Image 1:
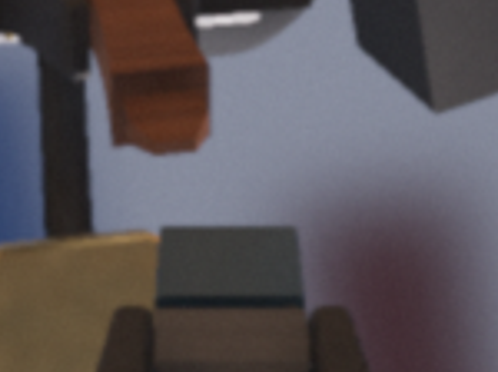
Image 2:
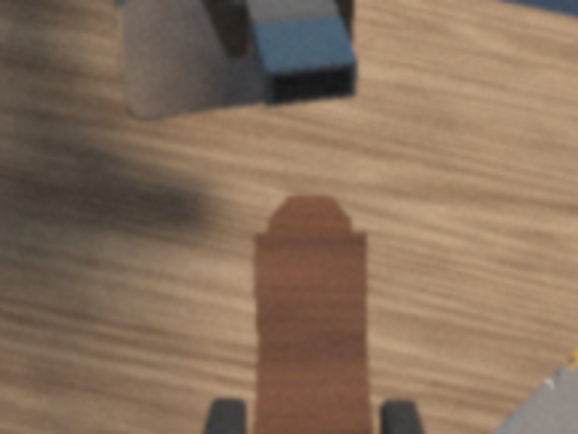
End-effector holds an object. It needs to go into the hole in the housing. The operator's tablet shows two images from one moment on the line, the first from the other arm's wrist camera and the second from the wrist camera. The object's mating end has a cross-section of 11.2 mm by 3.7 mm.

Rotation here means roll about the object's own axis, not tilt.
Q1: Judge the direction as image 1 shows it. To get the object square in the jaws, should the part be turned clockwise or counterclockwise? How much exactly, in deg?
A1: 0°

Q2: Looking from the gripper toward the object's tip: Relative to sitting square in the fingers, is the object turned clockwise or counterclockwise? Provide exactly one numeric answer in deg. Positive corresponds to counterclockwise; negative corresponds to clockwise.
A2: 0

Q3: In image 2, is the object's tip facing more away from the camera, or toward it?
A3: Away
